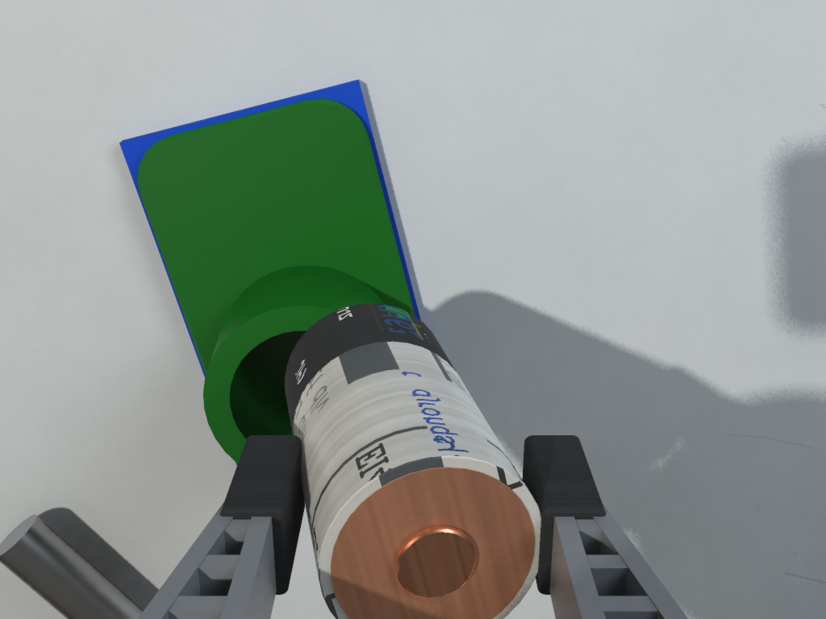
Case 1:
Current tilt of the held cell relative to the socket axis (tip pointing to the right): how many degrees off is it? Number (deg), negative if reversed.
-8
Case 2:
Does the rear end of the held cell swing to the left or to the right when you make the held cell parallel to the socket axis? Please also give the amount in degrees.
left, 8°
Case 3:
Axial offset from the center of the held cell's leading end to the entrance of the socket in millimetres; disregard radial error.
18.2 mm
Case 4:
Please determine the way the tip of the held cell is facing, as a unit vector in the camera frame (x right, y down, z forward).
[-0.21, -0.35, 0.91]
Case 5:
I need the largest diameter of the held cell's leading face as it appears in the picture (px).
162 px
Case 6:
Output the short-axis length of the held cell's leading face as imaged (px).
144 px
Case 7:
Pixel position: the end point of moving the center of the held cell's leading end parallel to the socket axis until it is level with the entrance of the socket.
(364, 344)
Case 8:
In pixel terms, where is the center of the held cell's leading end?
(366, 378)
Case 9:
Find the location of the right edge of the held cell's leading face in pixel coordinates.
(444, 375)
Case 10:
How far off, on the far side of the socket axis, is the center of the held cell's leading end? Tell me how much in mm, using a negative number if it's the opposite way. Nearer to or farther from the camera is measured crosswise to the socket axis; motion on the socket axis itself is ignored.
-14.0
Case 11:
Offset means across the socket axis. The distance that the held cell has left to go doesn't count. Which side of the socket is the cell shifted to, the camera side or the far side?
The camera side, 14.0 mm.
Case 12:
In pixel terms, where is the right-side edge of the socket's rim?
(379, 400)
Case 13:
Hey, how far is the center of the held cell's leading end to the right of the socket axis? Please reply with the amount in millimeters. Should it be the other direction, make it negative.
+12.9
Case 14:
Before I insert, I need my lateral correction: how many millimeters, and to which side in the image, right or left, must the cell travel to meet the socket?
12.9 mm, left
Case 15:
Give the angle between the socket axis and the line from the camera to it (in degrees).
26°
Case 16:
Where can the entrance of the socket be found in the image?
(305, 399)
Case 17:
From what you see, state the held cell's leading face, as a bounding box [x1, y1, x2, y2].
[285, 303, 444, 450]
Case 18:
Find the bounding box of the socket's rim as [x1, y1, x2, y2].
[229, 331, 379, 464]
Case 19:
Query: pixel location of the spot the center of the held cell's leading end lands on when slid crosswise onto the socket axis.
(301, 438)
